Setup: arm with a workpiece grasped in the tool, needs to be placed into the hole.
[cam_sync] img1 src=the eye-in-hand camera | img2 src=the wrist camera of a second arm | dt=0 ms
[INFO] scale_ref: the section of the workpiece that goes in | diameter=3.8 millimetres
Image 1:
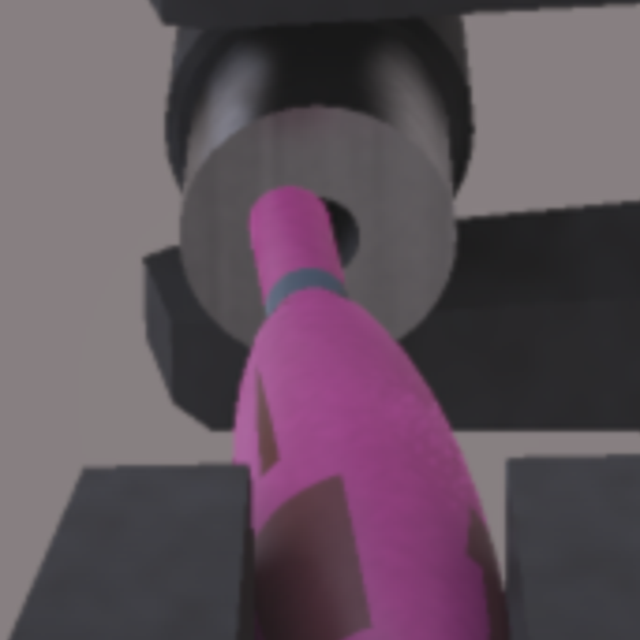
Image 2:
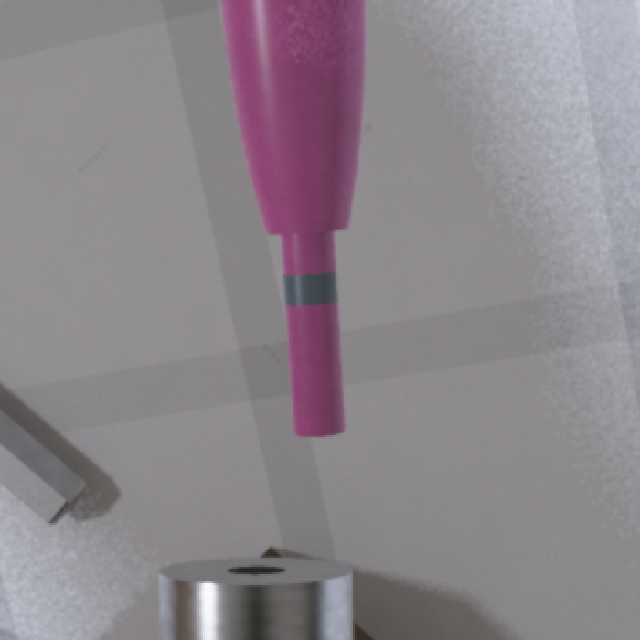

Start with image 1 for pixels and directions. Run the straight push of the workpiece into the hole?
Not yet. Swing the workpiece's back end 6° to the left and 3° nearer to the camera, pivoting on its tip. Move the workpiece 1.5 mm to the right and 4.7 mm further from the camera. Then slide it straight in.
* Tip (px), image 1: x=288, y=221
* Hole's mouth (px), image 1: x=317, y=237
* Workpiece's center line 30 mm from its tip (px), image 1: x=357, y=522
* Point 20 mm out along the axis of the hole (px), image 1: x=314, y=393
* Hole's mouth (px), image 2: x=256, y=570
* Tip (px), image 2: x=319, y=432
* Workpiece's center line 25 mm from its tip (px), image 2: x=298, y=79
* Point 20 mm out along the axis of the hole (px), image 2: x=253, y=294
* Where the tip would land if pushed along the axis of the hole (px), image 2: x=320, y=567
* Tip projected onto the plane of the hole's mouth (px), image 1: x=290, y=151
